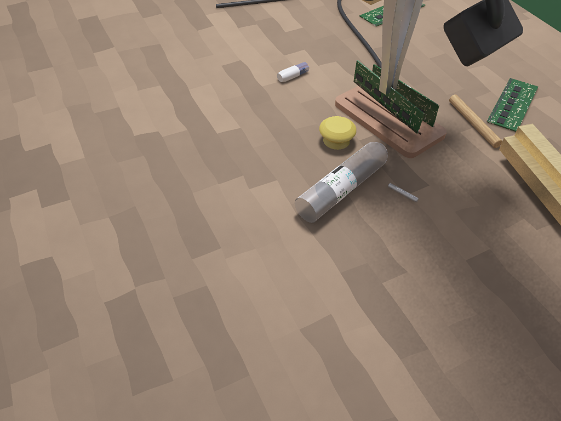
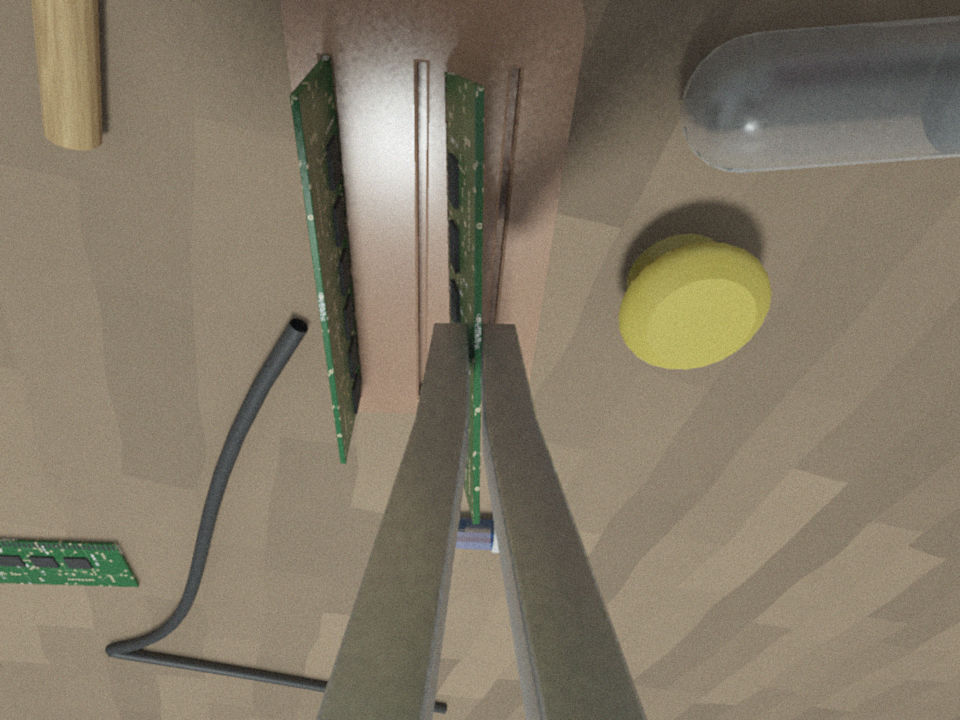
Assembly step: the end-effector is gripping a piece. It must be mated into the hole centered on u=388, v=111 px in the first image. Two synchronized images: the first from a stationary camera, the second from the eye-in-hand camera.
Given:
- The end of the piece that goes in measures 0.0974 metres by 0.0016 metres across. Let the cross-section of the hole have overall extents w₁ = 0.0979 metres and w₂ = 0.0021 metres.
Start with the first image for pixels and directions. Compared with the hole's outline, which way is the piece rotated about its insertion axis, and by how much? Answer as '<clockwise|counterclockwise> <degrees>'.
counterclockwise 2.2

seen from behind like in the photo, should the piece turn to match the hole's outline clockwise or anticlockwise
clockwise

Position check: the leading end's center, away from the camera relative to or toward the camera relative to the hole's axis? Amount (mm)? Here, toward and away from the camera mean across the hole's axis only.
toward, 6.7 mm

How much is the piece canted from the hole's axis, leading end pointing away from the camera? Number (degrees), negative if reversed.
13.7

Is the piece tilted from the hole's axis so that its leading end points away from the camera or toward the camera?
away

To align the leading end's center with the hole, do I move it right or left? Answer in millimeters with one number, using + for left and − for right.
-4.8

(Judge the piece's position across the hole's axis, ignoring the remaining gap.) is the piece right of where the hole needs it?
no
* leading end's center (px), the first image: (384, 106)
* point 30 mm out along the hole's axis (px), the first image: (392, 89)
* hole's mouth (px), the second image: (421, 264)
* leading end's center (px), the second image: (451, 286)
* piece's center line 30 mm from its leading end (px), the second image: (473, 341)
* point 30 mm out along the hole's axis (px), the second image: (413, 331)
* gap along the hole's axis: 10.6 mm
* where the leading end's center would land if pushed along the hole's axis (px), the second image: (452, 264)
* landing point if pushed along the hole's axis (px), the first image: (383, 114)

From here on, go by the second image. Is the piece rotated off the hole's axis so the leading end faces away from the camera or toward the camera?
away

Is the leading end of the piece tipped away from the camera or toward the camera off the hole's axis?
away
